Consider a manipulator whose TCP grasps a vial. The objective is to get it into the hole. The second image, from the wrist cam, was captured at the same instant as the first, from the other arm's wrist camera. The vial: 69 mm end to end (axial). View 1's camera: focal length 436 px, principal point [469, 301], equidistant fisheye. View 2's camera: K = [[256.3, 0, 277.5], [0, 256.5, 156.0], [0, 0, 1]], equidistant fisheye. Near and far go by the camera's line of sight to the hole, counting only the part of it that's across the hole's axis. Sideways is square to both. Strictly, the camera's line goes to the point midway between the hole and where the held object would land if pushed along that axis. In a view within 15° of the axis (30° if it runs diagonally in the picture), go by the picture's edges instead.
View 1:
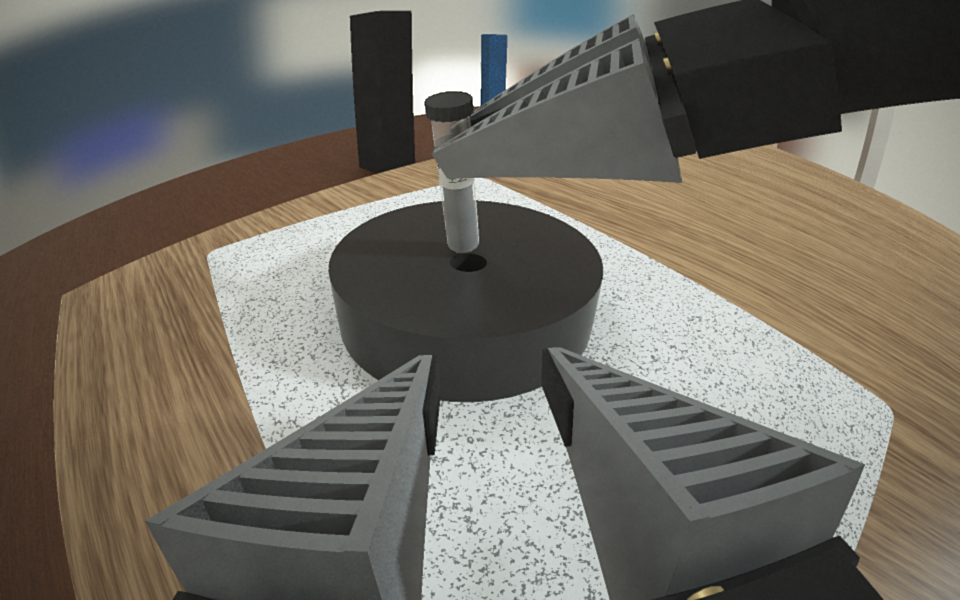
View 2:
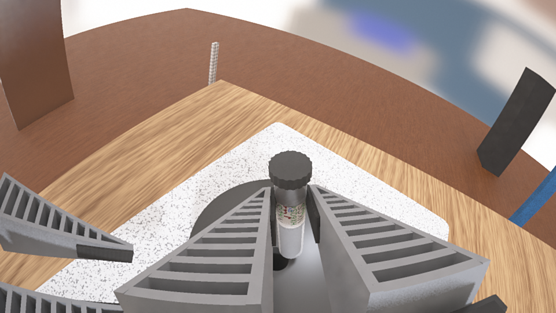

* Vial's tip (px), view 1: [463, 243]
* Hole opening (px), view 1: [468, 262]
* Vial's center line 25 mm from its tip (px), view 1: [458, 197]
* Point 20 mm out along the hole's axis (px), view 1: [468, 220]
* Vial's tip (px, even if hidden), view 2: [290, 249]
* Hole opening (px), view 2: [275, 258]
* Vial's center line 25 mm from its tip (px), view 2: [290, 226]
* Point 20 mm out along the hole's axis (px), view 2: [282, 242]
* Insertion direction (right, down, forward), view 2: [-0.20, 0.74, 0.64]
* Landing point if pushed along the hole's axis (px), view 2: [289, 251]
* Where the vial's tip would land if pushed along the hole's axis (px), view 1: [463, 251]

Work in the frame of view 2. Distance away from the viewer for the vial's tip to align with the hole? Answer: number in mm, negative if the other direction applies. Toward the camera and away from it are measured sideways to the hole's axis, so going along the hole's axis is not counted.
-8.4

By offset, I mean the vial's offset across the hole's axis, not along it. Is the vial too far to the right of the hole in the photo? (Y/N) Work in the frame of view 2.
Y

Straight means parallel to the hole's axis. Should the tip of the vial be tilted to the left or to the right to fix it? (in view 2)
The tip should be tilted to the left.

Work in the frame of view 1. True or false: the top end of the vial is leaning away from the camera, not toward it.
False

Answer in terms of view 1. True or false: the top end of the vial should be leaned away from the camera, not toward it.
True
